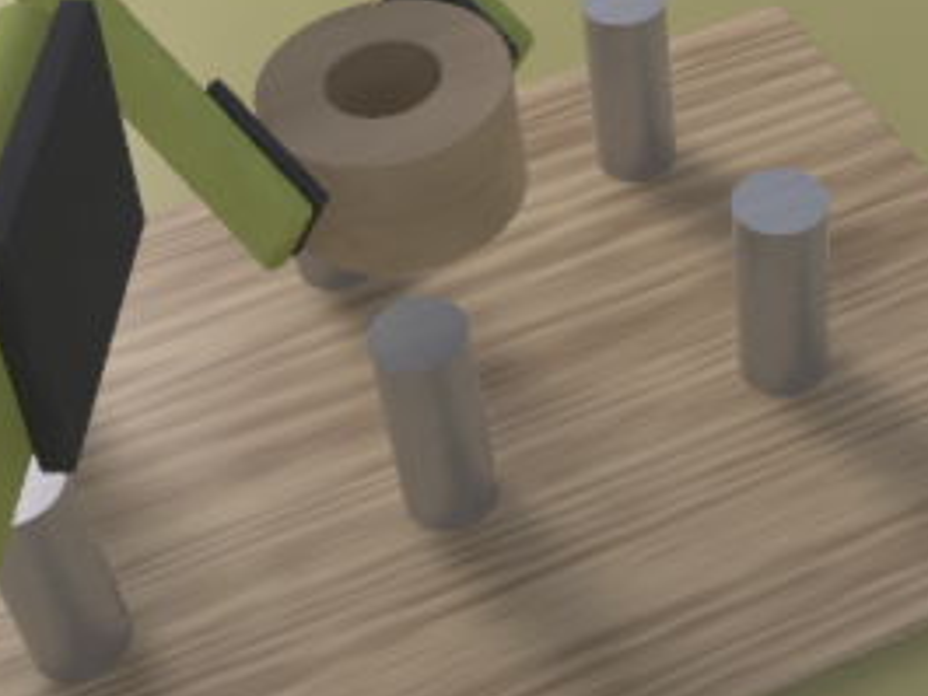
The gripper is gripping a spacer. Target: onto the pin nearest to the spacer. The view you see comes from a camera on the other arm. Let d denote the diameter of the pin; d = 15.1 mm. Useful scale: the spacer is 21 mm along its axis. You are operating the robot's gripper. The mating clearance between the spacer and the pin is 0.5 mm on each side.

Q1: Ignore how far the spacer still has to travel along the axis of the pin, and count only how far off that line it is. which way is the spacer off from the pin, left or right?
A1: right
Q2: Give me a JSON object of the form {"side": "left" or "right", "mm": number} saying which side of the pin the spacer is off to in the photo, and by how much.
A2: {"side": "right", "mm": 3}
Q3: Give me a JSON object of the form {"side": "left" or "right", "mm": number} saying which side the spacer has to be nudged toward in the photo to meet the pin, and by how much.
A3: {"side": "left", "mm": 3}
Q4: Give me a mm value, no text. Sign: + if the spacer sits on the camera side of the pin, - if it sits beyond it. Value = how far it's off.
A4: -8
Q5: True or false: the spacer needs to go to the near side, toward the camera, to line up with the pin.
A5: True
